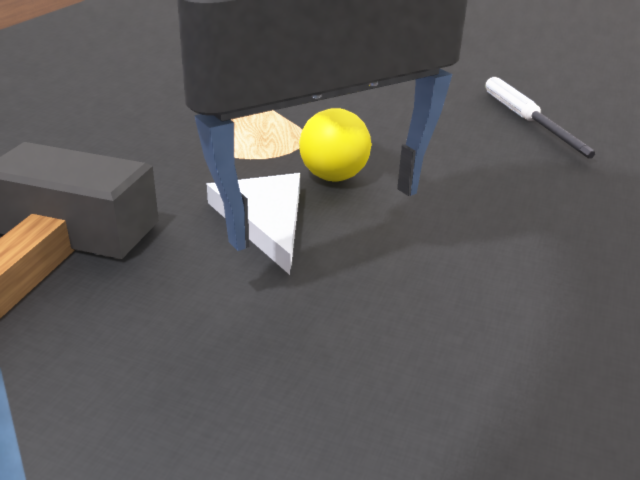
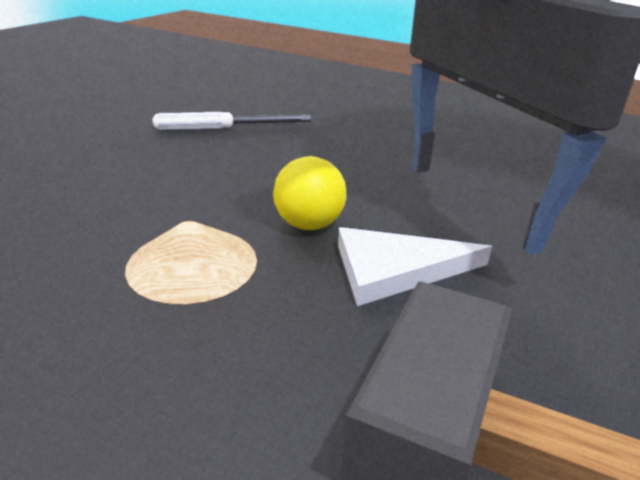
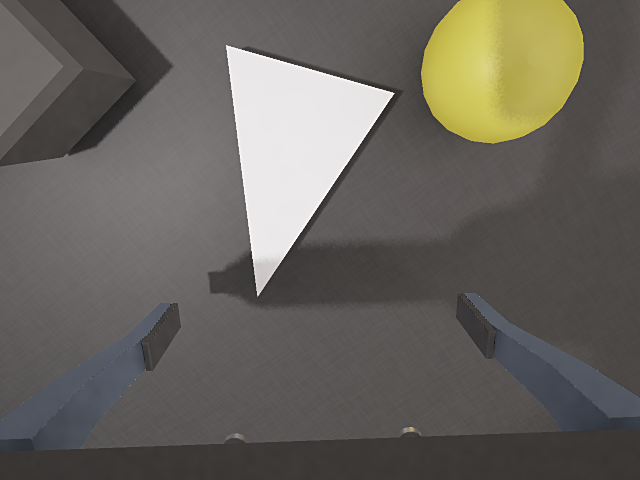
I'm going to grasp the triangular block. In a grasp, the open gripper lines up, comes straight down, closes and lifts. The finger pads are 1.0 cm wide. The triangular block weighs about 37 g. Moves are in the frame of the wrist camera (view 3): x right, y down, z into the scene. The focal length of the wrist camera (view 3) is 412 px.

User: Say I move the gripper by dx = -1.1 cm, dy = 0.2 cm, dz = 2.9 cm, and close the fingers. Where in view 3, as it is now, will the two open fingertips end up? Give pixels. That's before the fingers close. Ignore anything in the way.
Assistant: [176, 308] and [410, 300]

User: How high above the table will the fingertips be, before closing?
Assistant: 0.3 cm

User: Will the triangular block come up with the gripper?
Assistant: No.
